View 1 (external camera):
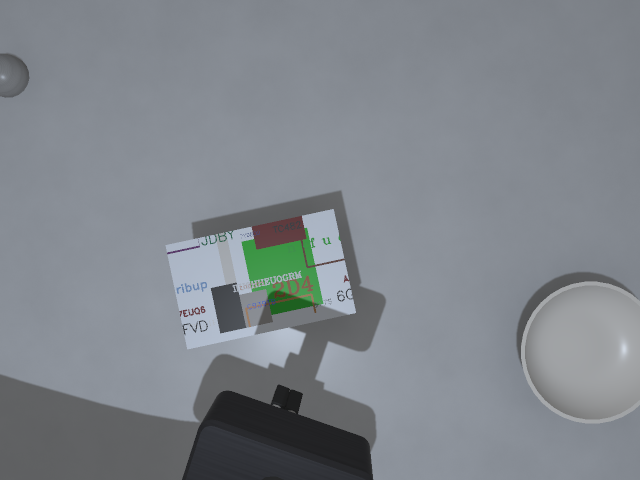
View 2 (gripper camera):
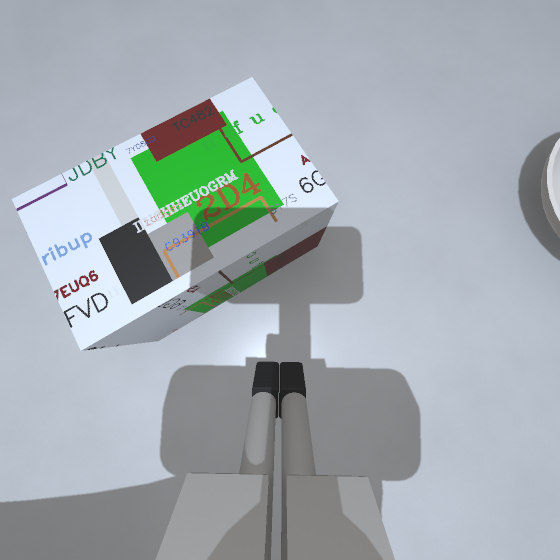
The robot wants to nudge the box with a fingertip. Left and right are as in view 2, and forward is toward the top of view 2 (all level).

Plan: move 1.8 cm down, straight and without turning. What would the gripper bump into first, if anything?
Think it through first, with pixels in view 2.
Path of the gripper's tip: (279, 375) to (279, 368)
Height above the table: 5.0 cm to 3.2 cm
Nothing is in the way.
Answer: Nothing

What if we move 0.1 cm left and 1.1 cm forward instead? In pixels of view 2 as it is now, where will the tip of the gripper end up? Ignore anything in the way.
(277, 346)

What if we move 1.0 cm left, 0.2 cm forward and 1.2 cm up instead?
(251, 375)
